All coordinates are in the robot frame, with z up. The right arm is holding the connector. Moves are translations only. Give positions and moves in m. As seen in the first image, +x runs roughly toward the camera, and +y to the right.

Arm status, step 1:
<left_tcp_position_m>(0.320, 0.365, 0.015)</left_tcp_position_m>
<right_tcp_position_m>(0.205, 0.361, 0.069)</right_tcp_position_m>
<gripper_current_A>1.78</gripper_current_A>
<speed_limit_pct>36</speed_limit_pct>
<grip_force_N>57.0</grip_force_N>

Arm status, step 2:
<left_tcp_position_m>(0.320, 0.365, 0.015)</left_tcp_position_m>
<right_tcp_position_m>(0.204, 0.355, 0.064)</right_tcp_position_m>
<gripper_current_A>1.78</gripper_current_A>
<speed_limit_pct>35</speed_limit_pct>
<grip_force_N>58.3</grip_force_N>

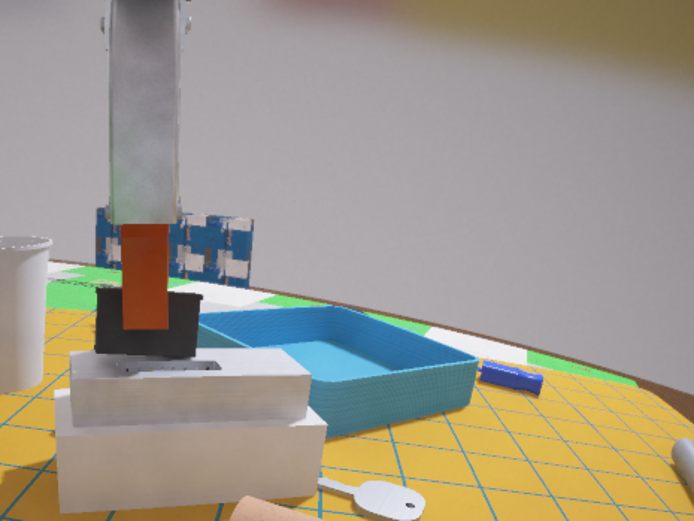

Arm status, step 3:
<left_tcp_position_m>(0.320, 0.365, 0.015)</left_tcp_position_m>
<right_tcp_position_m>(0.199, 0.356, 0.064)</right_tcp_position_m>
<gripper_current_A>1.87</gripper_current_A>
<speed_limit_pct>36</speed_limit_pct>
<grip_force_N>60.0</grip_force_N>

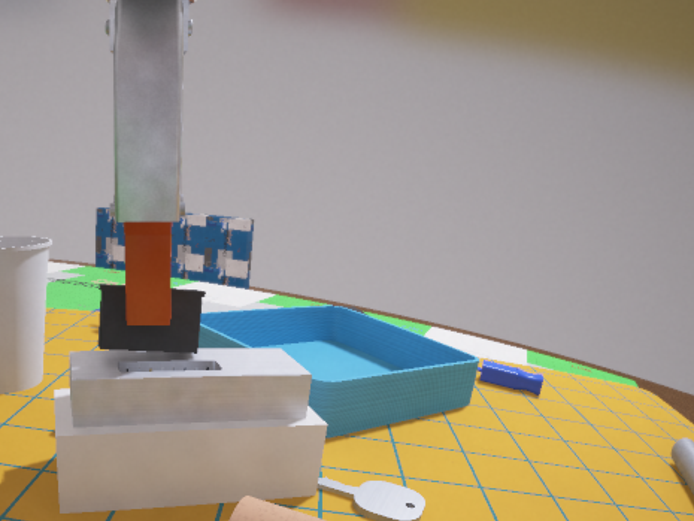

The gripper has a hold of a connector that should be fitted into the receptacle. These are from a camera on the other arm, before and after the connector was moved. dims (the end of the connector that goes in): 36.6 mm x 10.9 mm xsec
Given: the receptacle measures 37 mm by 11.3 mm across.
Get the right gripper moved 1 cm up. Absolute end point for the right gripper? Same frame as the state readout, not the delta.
(0.199, 0.356, 0.074)
